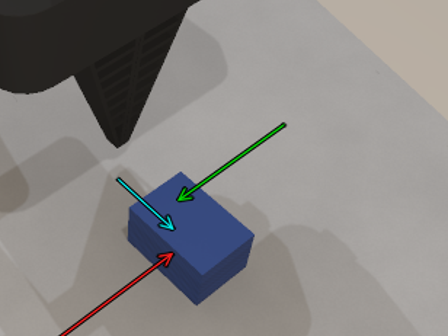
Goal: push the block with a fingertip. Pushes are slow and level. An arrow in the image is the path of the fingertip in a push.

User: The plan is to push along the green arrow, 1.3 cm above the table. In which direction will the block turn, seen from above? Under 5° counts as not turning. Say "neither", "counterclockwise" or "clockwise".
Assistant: counterclockwise
